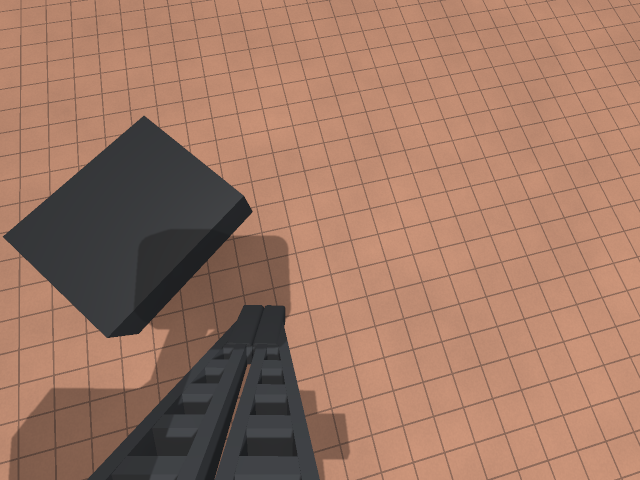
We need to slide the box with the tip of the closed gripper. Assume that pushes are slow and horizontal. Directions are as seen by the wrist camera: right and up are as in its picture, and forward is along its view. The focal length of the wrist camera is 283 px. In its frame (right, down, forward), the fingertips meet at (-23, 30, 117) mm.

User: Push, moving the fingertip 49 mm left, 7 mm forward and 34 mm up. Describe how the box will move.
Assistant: It slides along with almost no turn.

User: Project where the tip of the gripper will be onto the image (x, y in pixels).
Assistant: (155, 231)

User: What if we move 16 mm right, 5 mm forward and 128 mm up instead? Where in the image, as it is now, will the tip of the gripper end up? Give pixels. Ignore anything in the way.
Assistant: (304, 11)
